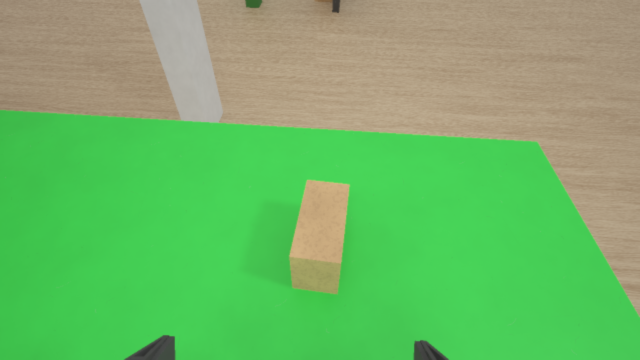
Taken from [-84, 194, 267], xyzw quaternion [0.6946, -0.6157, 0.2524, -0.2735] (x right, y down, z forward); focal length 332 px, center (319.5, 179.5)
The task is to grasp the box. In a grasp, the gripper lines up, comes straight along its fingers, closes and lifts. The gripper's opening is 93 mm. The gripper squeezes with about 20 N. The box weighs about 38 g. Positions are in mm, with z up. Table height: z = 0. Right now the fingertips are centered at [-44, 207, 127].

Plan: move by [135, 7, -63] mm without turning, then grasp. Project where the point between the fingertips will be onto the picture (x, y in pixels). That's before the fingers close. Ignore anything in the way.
[317, 195]

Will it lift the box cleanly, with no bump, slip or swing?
No

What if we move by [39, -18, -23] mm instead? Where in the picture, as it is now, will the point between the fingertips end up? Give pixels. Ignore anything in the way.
[343, 289]
